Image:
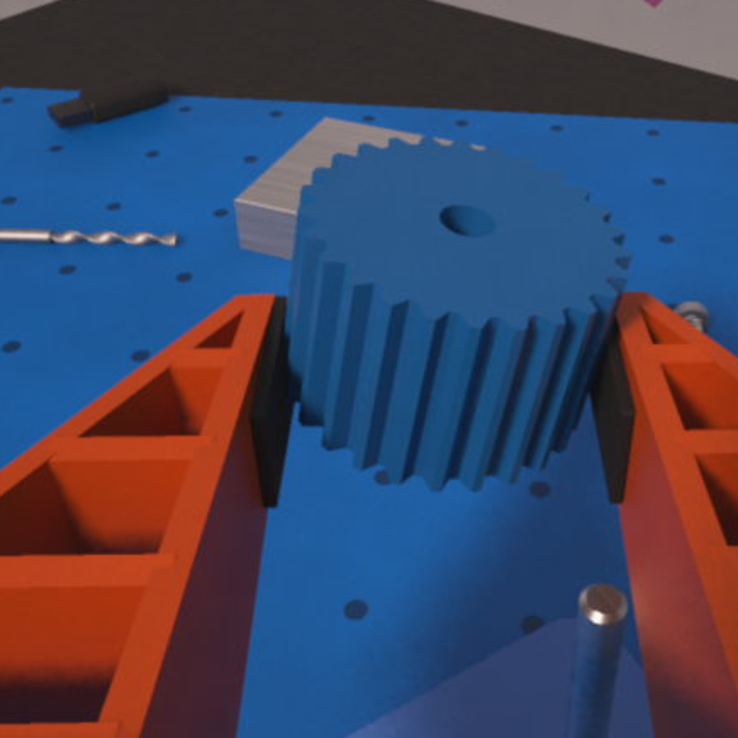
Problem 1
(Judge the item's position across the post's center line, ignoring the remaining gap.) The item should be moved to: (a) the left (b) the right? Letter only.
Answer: b

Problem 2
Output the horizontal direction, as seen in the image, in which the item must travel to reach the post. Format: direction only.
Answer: right

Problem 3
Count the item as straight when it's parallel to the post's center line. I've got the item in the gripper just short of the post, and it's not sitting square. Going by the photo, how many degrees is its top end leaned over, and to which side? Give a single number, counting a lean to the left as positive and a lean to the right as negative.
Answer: -10°

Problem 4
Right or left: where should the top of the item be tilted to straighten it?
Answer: left

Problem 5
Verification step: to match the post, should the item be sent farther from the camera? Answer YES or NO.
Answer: NO

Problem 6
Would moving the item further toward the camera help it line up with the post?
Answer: Yes

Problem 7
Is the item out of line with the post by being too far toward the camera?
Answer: No
